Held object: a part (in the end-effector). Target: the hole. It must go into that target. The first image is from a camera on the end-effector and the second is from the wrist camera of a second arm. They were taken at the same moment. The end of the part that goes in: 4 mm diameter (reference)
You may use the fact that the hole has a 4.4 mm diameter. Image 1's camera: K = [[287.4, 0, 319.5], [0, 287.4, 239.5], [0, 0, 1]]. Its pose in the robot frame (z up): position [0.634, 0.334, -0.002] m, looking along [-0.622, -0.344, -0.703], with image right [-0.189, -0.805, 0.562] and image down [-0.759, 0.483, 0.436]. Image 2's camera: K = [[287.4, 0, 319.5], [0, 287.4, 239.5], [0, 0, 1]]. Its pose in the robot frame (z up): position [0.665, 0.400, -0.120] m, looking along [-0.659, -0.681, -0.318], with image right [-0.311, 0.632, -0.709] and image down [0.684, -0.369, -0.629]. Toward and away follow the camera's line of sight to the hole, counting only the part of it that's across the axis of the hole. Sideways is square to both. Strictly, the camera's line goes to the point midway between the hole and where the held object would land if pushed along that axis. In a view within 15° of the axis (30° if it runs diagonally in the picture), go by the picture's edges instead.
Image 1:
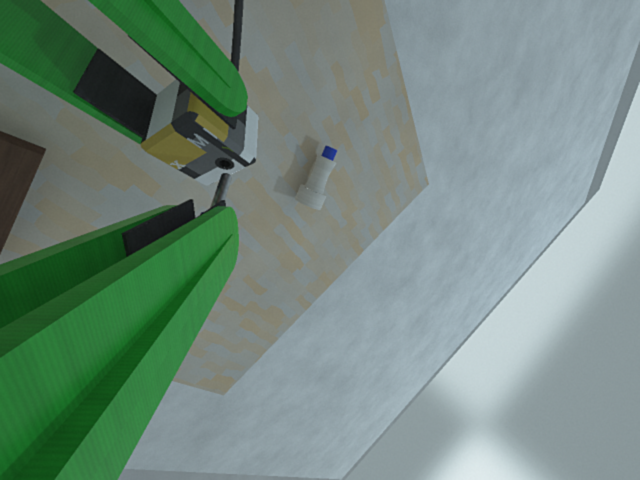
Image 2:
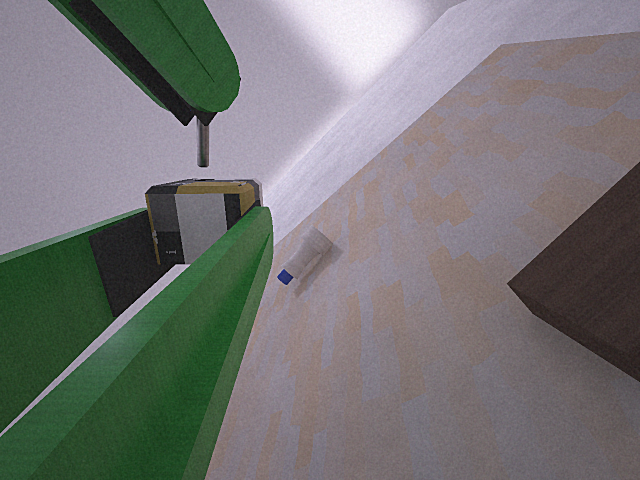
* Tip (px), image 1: (227, 175)
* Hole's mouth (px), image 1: (224, 163)
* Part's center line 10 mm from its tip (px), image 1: (219, 198)
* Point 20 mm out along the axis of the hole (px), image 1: (219, 210)
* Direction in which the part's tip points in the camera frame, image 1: [0.15, -0.91, 0.39]
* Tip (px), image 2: (203, 166)
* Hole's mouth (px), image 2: (204, 179)
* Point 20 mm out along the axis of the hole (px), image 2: (196, 119)
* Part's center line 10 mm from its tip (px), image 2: (203, 137)
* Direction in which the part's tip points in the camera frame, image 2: [-0.15, 0.91, 0.38]
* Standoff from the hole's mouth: 4.5 mm
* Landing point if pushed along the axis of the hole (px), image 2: (204, 179)
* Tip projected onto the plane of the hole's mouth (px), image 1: (228, 165)
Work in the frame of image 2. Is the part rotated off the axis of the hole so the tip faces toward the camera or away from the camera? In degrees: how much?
Away, 9°
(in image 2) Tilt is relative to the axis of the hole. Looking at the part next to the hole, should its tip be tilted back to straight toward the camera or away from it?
Its tip should be tilted back toward the camera.
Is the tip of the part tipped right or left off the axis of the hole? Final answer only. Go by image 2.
Left
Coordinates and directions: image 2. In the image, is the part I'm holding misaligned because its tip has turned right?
No
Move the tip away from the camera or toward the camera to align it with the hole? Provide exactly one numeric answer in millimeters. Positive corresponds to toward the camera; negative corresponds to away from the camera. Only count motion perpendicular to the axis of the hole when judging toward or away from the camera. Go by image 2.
1.3
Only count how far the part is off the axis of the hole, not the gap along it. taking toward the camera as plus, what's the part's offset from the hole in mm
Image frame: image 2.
-1.3 mm
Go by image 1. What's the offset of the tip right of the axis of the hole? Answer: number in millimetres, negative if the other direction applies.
1.2
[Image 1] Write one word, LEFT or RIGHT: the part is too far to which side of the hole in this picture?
RIGHT
